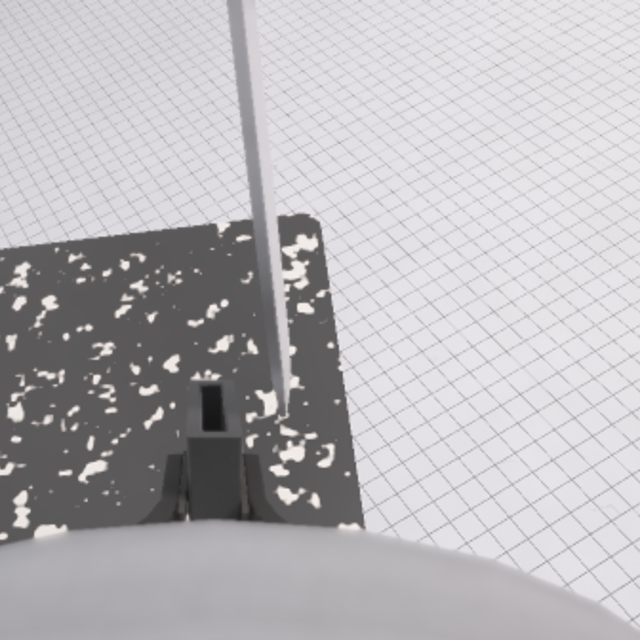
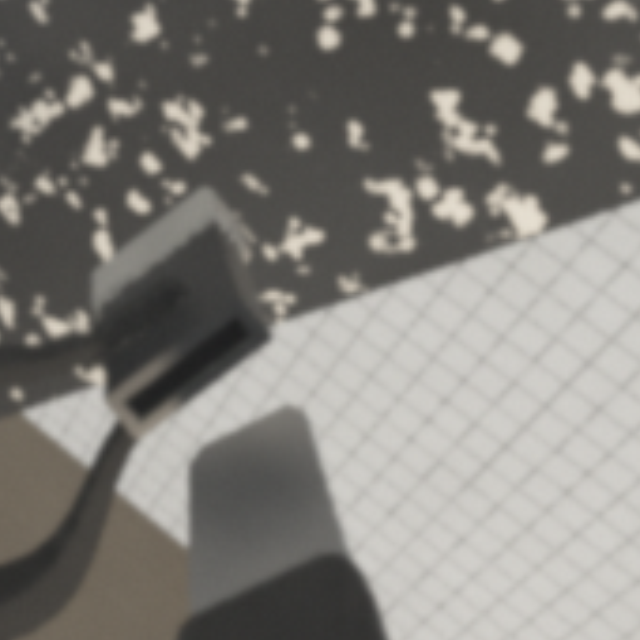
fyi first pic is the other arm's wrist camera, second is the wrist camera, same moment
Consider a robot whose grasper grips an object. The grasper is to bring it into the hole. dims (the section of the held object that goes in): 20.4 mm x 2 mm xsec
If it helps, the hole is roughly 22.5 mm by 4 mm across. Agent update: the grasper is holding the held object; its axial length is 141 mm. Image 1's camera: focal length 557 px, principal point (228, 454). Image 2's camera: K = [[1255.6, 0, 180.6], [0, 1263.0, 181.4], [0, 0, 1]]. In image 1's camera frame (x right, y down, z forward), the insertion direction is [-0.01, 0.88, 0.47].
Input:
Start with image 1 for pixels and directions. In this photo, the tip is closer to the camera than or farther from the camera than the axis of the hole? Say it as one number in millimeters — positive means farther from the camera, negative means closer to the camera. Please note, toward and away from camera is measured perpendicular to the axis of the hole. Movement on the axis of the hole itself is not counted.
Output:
2.5

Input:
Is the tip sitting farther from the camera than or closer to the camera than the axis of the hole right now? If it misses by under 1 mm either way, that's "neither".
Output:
Farther

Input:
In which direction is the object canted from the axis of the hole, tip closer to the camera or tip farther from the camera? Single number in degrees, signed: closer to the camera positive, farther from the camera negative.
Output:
1

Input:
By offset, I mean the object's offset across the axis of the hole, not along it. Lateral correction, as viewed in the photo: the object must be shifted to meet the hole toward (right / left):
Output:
Left

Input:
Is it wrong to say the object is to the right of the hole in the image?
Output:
No

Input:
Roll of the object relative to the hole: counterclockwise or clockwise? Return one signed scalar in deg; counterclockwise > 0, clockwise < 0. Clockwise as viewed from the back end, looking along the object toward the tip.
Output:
-11

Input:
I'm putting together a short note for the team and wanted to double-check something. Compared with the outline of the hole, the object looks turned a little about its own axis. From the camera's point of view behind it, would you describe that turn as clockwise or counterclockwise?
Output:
Clockwise

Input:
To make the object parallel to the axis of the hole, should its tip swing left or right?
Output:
Left
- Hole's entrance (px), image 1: (212, 404)
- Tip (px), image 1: (285, 400)
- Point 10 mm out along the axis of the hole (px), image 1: (212, 353)
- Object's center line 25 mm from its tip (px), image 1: (271, 264)
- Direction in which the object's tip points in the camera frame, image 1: [0.15, 0.88, 0.44]
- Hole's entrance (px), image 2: (188, 369)
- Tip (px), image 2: (246, 427)
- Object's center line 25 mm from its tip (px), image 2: (255, 485)
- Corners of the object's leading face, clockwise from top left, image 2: (201, 445), (287, 403), (290, 409), (204, 450)
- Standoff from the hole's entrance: 0.3 mm
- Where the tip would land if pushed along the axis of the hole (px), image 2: (245, 426)
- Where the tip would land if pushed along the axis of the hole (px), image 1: (285, 401)

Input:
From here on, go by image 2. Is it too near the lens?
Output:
No

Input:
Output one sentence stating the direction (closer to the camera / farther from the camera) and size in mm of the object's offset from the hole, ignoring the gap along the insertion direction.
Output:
The object is 12.1 mm farther from the camera.
